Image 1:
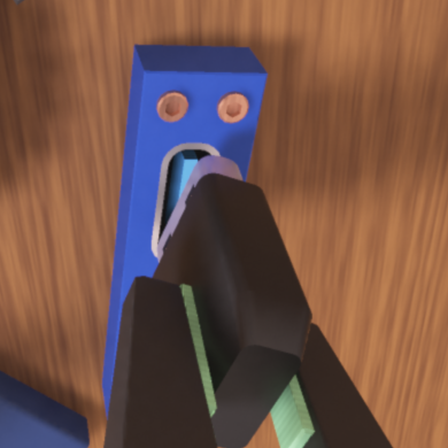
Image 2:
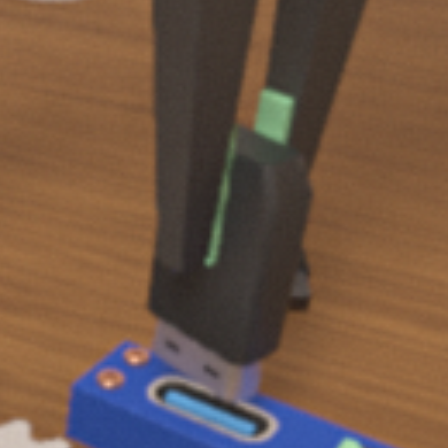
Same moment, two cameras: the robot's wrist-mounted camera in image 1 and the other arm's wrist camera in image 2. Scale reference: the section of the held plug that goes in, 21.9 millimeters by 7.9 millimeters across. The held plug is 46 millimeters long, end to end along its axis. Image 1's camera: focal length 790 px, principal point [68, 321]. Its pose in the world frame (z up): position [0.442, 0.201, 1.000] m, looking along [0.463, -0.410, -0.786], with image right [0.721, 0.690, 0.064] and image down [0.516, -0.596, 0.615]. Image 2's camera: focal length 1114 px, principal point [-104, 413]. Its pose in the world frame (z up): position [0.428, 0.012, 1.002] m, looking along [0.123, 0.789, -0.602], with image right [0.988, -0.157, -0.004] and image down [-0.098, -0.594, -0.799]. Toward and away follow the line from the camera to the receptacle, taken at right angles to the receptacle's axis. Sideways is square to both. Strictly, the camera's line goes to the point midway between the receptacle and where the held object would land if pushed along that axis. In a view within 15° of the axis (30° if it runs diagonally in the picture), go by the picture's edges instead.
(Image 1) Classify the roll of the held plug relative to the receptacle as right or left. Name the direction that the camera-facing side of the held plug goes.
right
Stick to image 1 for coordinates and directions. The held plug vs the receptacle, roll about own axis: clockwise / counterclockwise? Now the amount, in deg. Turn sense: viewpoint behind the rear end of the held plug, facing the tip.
clockwise, 16 degrees
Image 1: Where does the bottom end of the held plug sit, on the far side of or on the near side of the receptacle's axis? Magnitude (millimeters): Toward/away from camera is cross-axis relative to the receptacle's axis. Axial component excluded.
near side, 3 mm
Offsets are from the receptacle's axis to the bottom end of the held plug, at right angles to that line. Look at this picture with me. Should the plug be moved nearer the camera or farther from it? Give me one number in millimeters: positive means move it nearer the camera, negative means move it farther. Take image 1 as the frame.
-3 mm
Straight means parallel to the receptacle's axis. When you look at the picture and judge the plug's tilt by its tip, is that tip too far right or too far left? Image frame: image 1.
The tip is too far right.
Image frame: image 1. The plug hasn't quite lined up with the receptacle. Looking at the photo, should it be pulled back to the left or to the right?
It should be pulled back to the left.
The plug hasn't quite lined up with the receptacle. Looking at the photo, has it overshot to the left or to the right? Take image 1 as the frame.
It has overshot to the right.
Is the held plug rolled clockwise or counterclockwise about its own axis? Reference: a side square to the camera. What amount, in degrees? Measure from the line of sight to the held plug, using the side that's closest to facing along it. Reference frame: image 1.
clockwise, 36 degrees
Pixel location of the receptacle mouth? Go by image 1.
[185, 206]
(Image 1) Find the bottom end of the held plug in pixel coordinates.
[196, 212]
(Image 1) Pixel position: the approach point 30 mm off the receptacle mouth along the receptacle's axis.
[220, 305]
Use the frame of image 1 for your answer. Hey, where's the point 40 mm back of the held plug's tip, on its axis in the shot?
[235, 367]
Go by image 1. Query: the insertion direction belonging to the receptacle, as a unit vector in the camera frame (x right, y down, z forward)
[-0.06, -0.62, 0.79]
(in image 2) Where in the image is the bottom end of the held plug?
[203, 369]
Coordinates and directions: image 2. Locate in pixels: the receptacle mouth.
[211, 408]
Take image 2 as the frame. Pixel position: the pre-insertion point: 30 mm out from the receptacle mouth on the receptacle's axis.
[239, 268]
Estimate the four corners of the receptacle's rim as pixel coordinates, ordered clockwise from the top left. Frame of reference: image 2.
[147, 396], [168, 376], [276, 420], [256, 442]
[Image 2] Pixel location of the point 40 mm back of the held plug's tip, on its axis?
[237, 175]
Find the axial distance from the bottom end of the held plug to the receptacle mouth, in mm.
7 mm
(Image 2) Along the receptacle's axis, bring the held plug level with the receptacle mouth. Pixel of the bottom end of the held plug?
[197, 401]
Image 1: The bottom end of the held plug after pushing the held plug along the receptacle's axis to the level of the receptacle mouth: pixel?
[188, 191]
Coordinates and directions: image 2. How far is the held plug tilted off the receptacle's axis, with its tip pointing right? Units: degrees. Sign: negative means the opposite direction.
1
